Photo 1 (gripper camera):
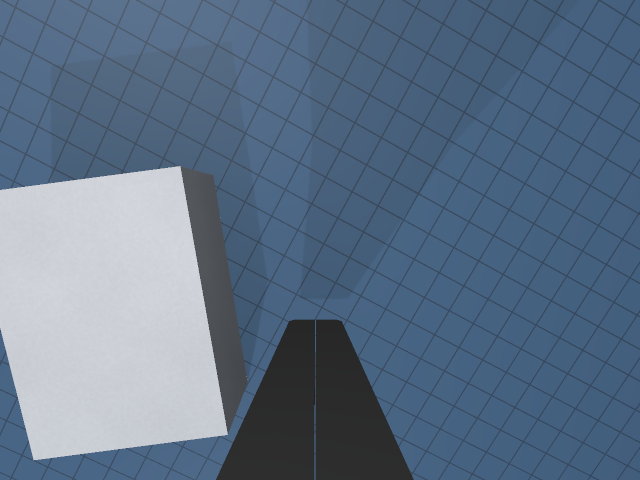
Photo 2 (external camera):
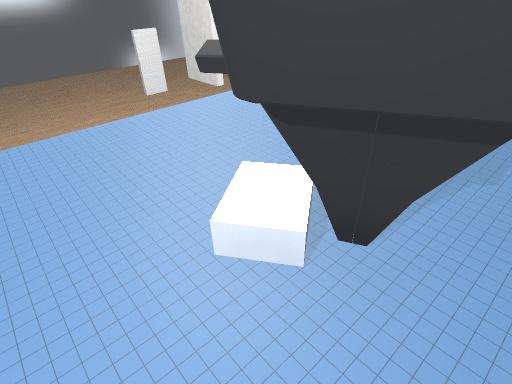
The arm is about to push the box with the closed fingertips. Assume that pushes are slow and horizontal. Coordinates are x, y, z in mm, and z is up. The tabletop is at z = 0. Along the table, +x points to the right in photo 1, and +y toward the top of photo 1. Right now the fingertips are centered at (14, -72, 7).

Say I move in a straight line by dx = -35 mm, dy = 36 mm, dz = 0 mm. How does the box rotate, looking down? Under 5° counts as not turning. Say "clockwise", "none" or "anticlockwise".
anticlockwise

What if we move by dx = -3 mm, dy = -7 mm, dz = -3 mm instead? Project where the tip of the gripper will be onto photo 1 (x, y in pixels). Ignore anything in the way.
(303, 349)

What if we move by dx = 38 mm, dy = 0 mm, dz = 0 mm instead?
(454, 327)
